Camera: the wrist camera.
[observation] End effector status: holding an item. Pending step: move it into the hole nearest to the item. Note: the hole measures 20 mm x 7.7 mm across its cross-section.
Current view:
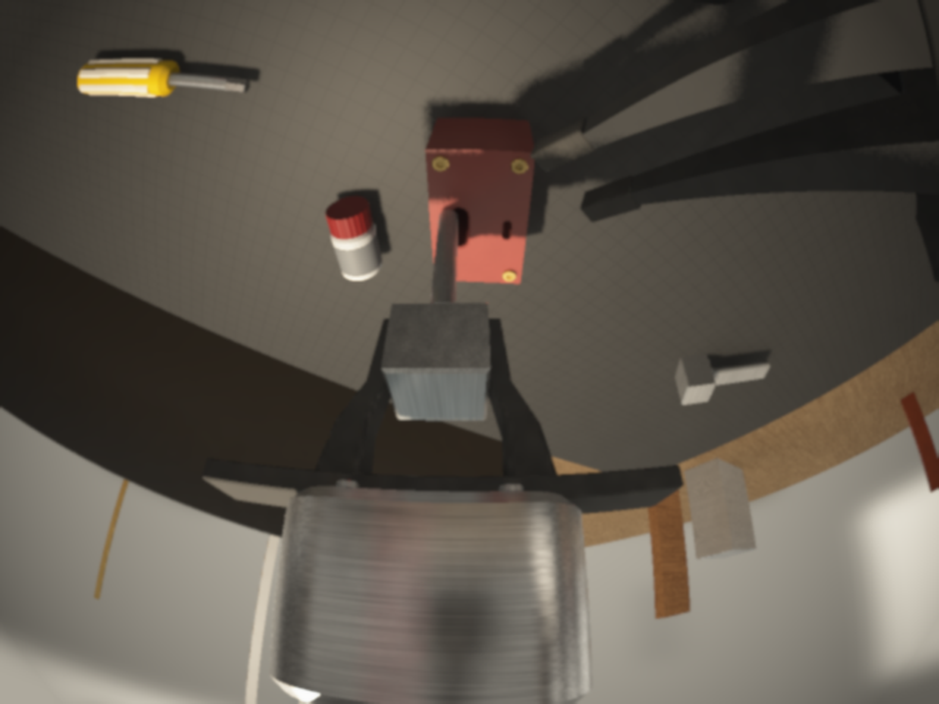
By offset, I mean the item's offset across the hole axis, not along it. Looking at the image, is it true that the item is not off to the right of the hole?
Yes
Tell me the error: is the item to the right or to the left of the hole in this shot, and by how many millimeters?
To the left, 4.2 millimeters
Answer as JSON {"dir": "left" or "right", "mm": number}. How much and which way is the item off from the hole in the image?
{"dir": "left", "mm": 4.2}
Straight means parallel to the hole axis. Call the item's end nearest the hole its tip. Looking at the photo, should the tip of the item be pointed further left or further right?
It should be pointed further right.
